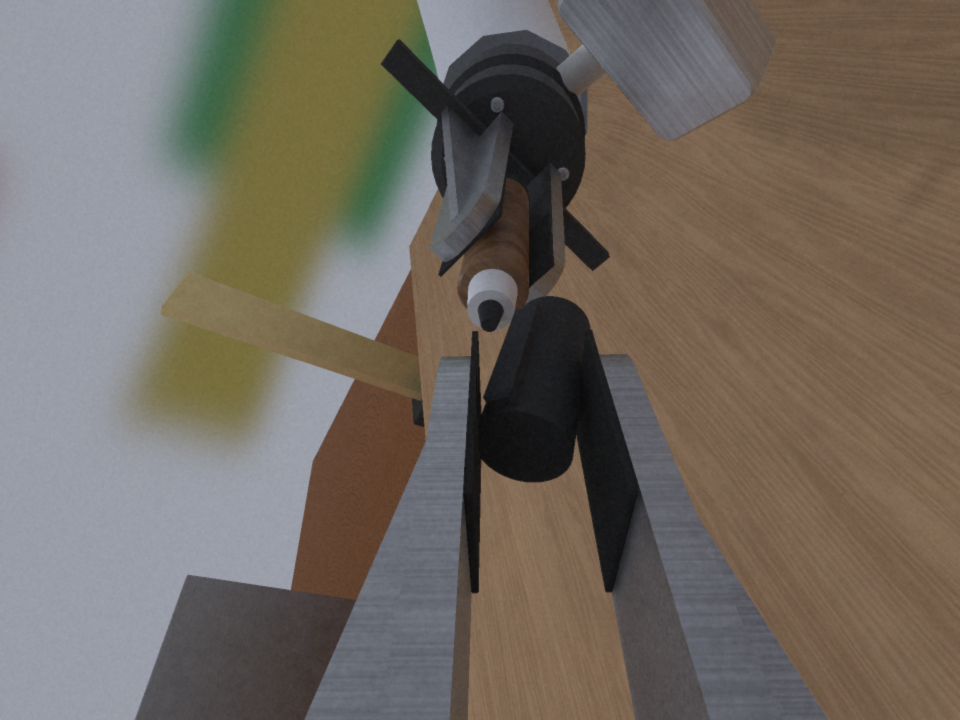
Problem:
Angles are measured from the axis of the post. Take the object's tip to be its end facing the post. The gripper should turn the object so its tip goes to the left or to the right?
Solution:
So the tip goes to the left.
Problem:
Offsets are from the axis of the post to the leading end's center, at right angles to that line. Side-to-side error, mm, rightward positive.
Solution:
12.9 mm
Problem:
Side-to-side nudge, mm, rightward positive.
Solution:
-12.9 mm
